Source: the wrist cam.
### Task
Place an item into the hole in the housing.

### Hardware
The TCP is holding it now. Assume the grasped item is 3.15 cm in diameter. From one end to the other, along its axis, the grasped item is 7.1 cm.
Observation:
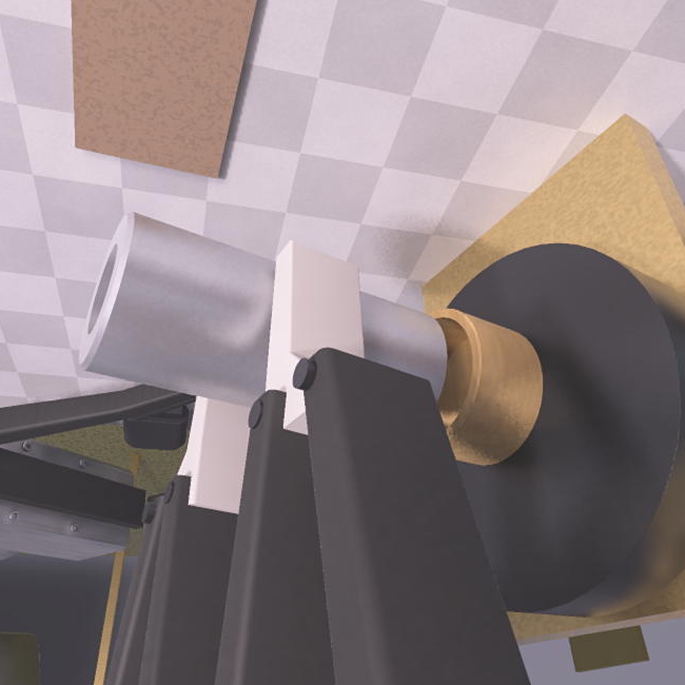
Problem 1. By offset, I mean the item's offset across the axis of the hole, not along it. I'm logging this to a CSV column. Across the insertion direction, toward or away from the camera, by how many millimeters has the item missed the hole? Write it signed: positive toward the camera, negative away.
2.3
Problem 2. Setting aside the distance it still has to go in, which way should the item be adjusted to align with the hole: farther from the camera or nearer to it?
Farther
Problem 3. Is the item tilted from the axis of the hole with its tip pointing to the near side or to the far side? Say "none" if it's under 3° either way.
none
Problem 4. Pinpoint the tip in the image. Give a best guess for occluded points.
(404, 375)
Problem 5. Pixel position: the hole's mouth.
(429, 377)
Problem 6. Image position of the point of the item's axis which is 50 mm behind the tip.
(208, 319)
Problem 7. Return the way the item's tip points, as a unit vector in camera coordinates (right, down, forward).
[0.85, 0.27, 0.45]
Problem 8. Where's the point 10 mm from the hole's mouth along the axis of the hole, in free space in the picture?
(397, 368)
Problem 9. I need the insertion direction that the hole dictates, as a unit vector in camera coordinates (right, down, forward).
[0.85, 0.27, 0.46]
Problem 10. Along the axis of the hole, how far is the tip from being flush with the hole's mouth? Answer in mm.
8.9 mm
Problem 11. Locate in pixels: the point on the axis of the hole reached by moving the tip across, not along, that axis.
(400, 369)
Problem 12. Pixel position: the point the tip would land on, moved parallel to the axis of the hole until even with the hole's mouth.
(433, 383)
